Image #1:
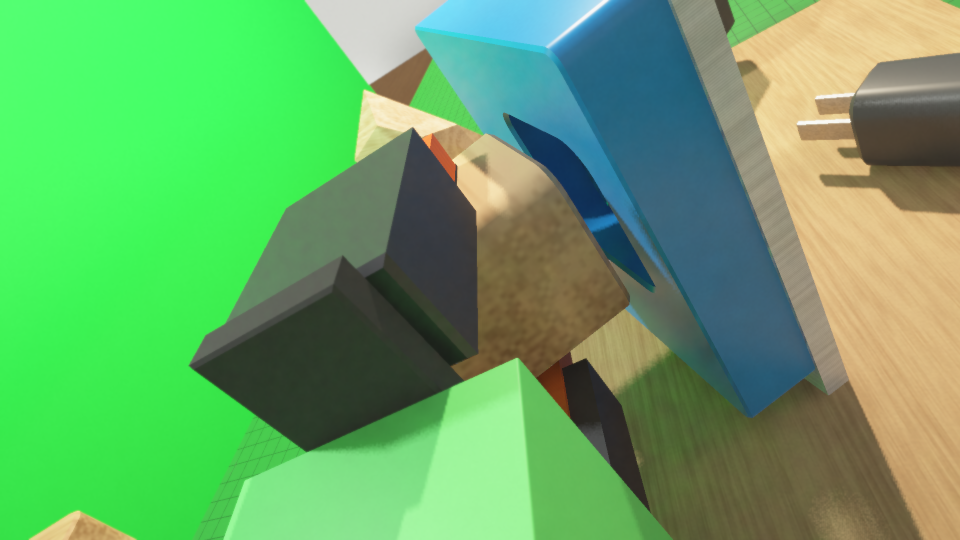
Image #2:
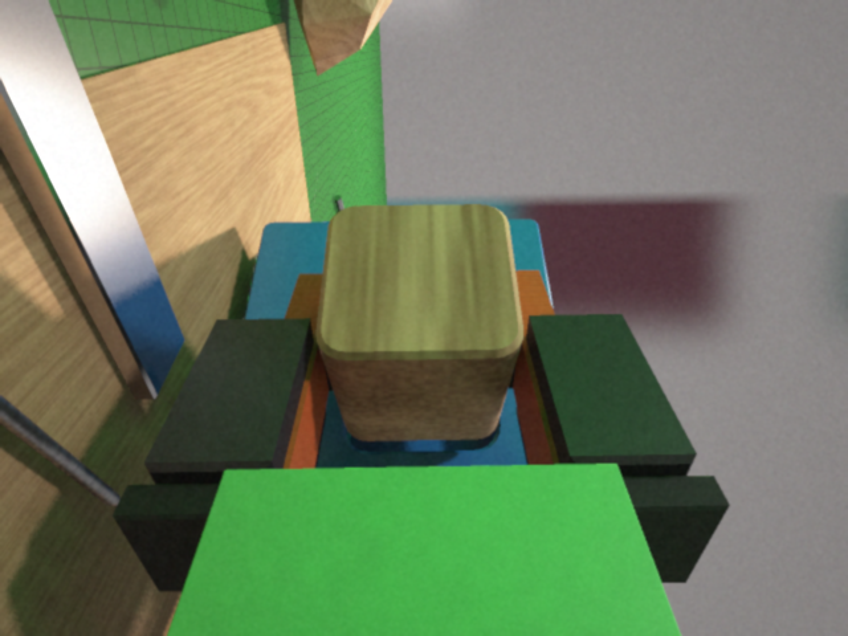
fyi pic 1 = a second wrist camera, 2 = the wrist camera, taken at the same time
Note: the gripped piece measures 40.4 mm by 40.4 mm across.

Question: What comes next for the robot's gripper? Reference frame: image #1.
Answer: It's lined up and straight, so push it straight in.
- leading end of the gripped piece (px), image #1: (558, 213)
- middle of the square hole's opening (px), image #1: (575, 200)
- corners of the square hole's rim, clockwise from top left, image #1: (498, 111), (575, 149), (661, 299), (575, 232)
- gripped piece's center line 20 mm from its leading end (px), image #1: (489, 267)
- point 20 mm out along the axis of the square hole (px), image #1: (506, 254)
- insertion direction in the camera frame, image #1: [0.79, -0.62, -0.01]
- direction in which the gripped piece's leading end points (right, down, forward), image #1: [0.79, -0.62, -0.01]
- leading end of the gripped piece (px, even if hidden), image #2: (420, 371)
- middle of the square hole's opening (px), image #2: (420, 380)
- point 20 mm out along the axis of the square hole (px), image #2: (420, 344)
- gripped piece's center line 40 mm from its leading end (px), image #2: (419, 285)
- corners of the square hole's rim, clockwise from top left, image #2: (353, 320), (486, 319), (499, 448), (344, 451)
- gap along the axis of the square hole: 5 mm
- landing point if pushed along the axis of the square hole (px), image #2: (420, 379)
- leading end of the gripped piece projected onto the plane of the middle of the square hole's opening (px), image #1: (575, 199)
